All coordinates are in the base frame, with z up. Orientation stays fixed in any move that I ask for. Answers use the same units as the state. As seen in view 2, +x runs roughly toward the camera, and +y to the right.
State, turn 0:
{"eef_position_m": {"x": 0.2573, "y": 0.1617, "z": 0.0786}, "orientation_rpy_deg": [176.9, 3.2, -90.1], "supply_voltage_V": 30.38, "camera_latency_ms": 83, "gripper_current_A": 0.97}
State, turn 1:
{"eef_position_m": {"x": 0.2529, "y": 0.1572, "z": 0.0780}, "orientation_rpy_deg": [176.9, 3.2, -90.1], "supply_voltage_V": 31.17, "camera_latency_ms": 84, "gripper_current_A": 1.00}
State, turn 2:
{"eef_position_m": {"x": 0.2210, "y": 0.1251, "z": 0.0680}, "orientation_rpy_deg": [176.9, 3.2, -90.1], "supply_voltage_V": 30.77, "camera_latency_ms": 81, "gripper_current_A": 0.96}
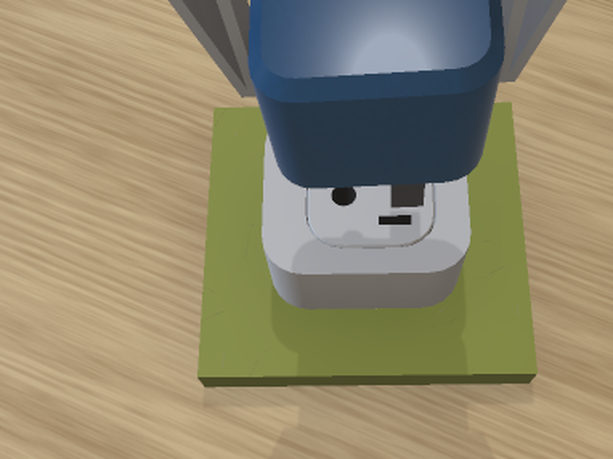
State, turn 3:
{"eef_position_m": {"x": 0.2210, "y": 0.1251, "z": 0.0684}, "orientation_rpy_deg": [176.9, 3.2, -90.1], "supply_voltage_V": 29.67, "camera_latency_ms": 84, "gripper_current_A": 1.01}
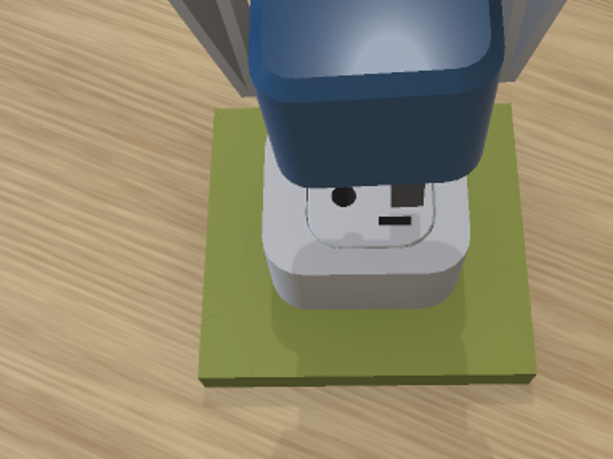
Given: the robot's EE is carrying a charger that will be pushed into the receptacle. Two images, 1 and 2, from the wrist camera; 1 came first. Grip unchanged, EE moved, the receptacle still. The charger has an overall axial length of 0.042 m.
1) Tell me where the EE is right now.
{"x": 0.2210, "y": 0.1251, "z": 0.0684}

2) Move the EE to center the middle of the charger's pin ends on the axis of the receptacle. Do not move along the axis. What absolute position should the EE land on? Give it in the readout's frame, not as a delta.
{"x": 0.2174, "y": 0.1235, "z": 0.0684}
